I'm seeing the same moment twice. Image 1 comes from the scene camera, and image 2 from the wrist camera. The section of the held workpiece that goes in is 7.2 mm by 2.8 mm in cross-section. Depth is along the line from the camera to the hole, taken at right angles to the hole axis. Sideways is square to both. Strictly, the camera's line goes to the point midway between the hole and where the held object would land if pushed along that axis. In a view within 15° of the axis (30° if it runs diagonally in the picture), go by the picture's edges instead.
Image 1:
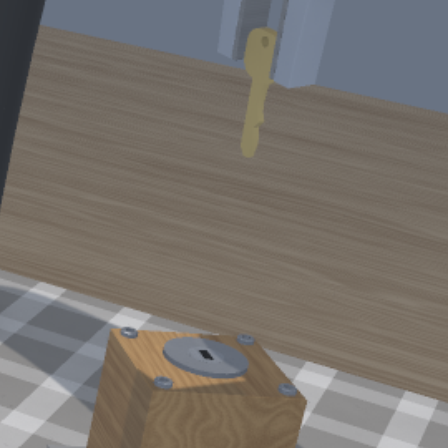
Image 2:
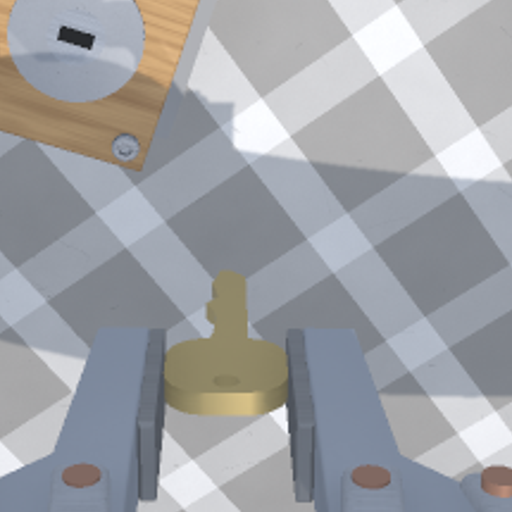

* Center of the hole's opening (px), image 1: (206, 354)
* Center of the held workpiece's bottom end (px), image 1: (248, 156)
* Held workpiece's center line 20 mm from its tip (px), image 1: (257, 106)
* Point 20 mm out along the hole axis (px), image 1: (217, 305)
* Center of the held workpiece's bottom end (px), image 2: (225, 277)
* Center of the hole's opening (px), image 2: (76, 37)
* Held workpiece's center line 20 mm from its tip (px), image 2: (225, 321)
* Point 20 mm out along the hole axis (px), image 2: (71, 65)
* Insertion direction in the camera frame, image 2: [-0.04, -0.45, 0.89]
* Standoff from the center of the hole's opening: 66.5 mm
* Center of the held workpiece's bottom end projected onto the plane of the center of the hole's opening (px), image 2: (208, 143)
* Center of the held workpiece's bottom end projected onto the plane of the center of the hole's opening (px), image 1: (211, 316)
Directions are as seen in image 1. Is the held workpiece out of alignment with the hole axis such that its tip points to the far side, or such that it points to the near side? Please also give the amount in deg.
Far side, 7.0°
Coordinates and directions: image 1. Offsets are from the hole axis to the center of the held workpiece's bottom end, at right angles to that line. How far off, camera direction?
39.6 mm too far from the camera.
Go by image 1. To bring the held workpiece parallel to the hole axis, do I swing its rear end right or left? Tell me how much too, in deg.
Right, 2.3°
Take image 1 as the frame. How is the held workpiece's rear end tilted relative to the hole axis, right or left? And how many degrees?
Left, 2.3°
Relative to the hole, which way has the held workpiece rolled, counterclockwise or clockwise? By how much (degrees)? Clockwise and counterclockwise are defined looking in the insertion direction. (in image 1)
Counterclockwise, 19.2°
